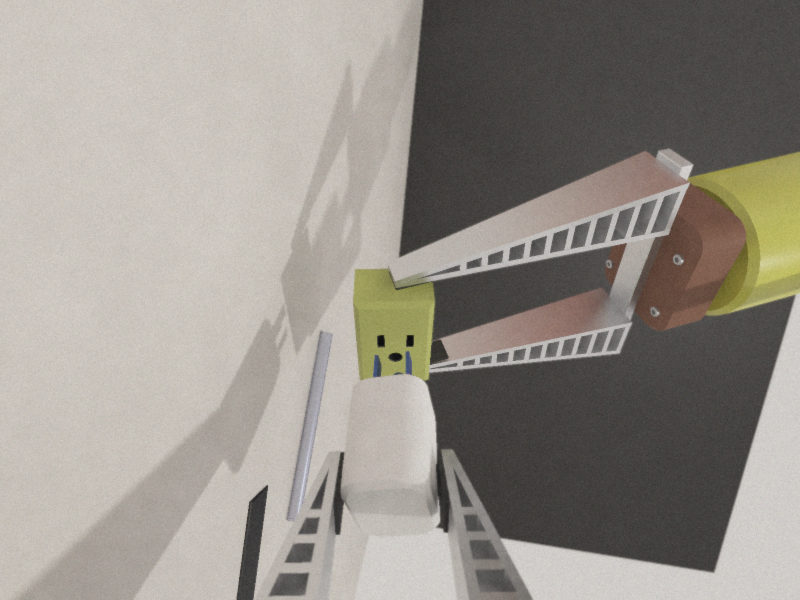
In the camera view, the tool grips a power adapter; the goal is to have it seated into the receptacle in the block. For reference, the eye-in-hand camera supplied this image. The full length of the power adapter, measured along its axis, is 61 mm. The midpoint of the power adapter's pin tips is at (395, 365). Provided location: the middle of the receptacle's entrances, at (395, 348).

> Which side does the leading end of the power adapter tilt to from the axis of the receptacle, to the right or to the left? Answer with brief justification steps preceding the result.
Leading end at (395, 365)
50 mm back along its center line: (392, 480)
If it were straight, that would be at (398, 484)
The difference has a component of 6.3 px to the left
At about 2.99 px/mm, that's 6.3 / 2.99 = 2.1 mm
Its back end leans asin(2.1 / 50) = 2° that way, so its leading end points to the right
So: Right
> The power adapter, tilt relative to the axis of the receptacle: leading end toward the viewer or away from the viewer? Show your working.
If it were straight, the power adapter would be seen about 52° from end-on
It's seen about 49° from end-on
Its back end leans 52 - 49 = 3° toward the viewer, so its leading end points away from the viewer
So: Away
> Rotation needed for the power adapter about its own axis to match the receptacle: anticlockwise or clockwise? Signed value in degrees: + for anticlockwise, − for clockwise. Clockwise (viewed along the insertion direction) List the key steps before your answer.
Across its leading end, its midline runs from (379, 367) to (412, 363)
Matched to the receptacle, that would run from (378, 365) to (413, 366)
So it's rolled about 12° anticlockwise
So: -12
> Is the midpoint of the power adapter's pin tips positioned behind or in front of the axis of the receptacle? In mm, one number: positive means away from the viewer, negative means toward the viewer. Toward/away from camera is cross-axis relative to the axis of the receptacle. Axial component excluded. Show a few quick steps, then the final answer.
Leading end at (395, 365), receptacle at (395, 348)
Gap along the axis ≈ 14.1 mm
Pushed straight in, it lands at (395, 340)
Its miss has a component of 8.6 px toward the viewer
Scale that way ≈ 1.48 px/mm
Offset = 8.6 / 1.48 = 5.8 mm
So: -5.8
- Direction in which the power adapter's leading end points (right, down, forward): [0.03, -0.65, 0.76]
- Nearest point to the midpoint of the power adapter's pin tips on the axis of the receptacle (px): (396, 374)
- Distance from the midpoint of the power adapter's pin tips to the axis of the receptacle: 5.8 mm
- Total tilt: 4°
